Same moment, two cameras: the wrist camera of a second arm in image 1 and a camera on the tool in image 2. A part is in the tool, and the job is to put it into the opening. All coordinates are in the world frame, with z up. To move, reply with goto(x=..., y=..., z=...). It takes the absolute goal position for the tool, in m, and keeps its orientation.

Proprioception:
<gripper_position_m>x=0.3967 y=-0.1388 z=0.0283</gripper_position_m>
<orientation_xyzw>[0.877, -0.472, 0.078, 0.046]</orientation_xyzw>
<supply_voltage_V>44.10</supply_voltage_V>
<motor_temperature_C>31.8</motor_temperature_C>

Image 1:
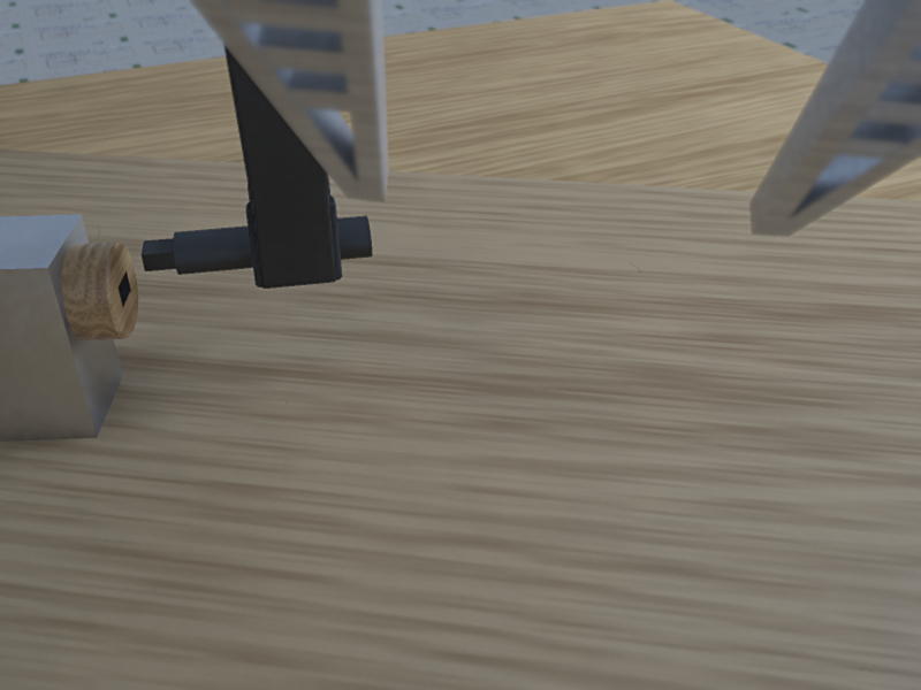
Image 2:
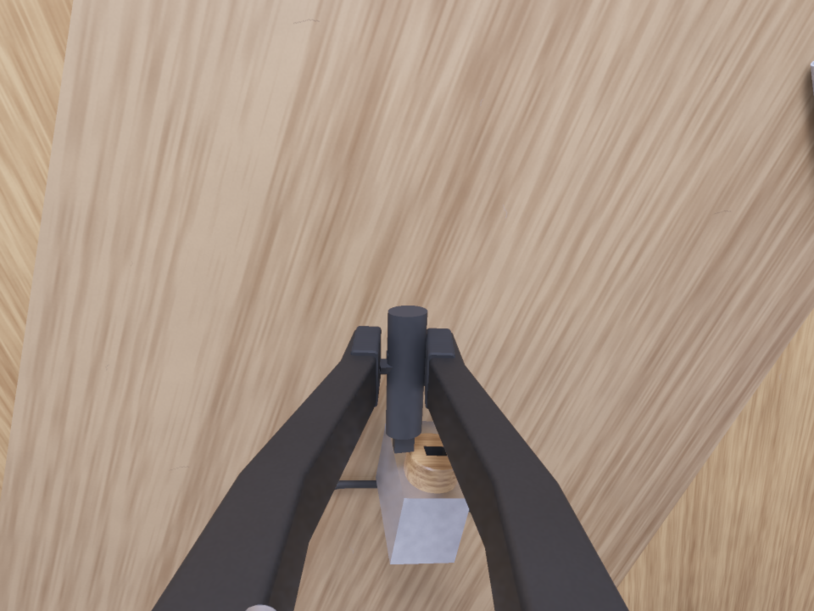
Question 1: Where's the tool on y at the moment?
-0.1388 m
